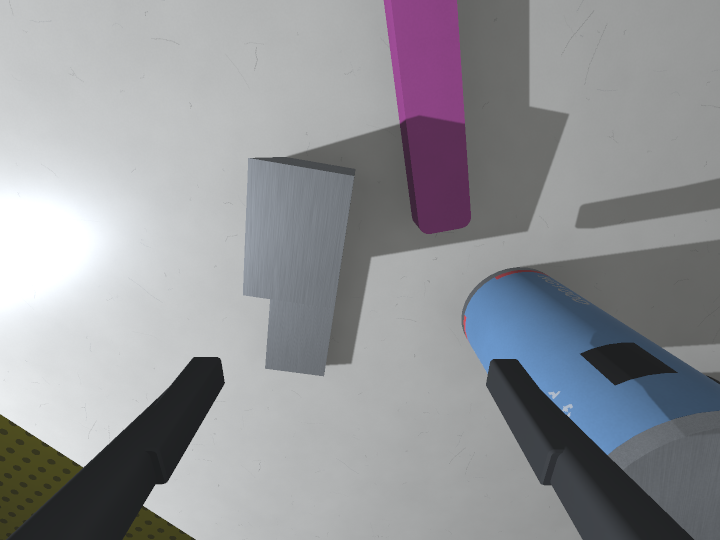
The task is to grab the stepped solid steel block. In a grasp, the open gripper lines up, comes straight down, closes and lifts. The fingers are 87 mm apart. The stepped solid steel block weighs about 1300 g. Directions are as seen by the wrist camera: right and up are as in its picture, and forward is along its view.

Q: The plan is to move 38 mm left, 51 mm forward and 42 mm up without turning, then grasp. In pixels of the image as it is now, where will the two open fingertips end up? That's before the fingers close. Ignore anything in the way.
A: [191, 251] and [368, 252]

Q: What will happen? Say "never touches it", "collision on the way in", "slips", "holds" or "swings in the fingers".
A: holds
